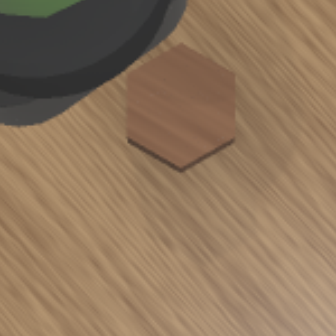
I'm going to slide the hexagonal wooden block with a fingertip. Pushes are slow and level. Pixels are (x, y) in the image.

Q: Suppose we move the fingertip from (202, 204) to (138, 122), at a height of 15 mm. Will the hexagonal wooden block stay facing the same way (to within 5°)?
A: No
